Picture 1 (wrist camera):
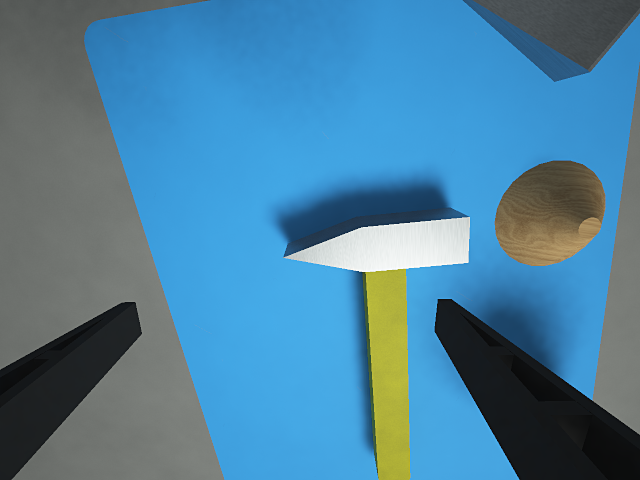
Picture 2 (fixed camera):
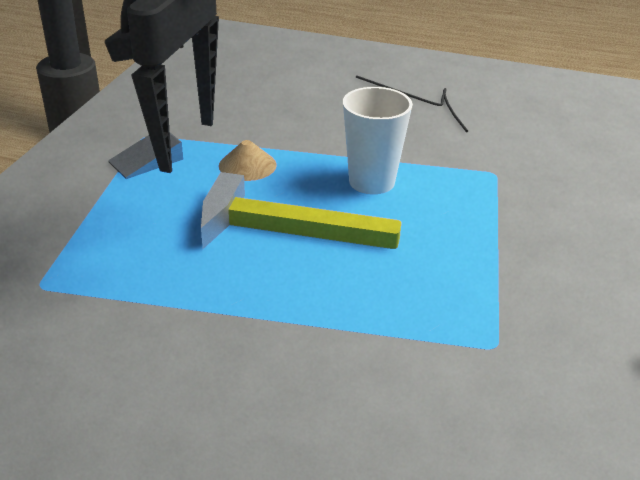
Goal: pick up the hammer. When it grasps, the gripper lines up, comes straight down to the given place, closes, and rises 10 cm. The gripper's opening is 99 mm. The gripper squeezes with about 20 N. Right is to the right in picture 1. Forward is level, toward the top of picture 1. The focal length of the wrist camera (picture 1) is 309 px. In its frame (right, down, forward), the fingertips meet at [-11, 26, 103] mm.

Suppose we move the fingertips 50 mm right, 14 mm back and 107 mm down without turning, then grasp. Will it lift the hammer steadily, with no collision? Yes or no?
No

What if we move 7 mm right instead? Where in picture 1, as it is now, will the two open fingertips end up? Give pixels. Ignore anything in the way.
[161, 318] and [458, 316]

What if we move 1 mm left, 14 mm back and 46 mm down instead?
[194, 292] and [396, 290]
